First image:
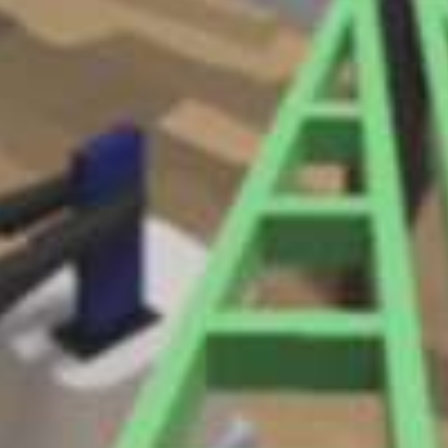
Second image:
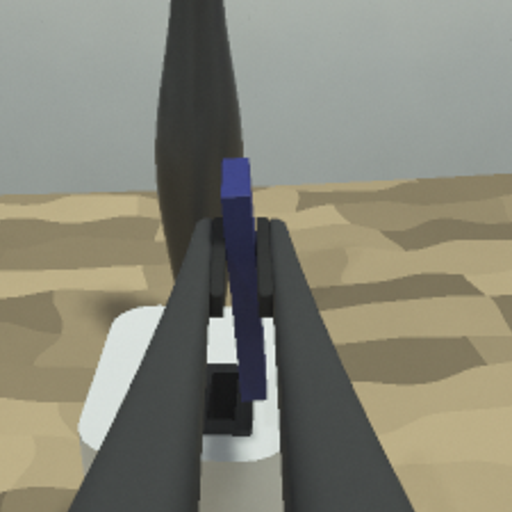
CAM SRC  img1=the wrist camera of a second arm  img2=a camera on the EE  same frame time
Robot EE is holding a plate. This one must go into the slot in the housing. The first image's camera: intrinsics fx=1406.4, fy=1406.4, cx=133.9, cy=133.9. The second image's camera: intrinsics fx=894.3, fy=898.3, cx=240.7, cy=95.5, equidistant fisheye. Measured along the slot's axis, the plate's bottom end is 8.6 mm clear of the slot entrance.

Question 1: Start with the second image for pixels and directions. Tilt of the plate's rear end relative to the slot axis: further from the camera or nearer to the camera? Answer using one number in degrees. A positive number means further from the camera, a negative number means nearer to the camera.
-2.6
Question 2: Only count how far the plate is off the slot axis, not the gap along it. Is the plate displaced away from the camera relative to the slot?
No
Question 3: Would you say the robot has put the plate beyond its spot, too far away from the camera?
No
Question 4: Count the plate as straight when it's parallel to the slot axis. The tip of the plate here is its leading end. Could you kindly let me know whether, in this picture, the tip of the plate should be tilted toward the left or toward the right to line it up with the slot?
The tip should be tilted toward the left.
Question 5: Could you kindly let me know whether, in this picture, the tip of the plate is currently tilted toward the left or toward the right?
The tip is tilted toward the right.
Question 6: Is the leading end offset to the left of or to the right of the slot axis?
Right
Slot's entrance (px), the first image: (106, 323)
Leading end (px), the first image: (110, 316)
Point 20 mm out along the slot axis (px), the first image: (113, 246)
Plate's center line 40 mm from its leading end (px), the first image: (107, 146)
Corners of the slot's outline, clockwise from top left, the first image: (68, 332), (125, 301), (142, 314), (86, 345)
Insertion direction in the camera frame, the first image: [-0.09, 0.85, 0.51]
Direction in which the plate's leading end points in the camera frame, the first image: [0.01, 0.87, 0.50]
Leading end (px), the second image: (254, 376)
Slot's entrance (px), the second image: (223, 395)
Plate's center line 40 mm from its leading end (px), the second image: (236, 183)
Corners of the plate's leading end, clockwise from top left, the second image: (241, 353), (265, 351), (267, 400), (241, 402)
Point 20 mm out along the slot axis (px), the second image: (222, 308)
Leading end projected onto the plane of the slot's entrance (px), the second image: (253, 412)
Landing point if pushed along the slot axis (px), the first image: (107, 348)
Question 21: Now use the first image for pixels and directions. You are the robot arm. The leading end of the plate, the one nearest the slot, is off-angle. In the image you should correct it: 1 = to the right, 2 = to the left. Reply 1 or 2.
2
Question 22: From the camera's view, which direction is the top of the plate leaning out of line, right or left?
Left
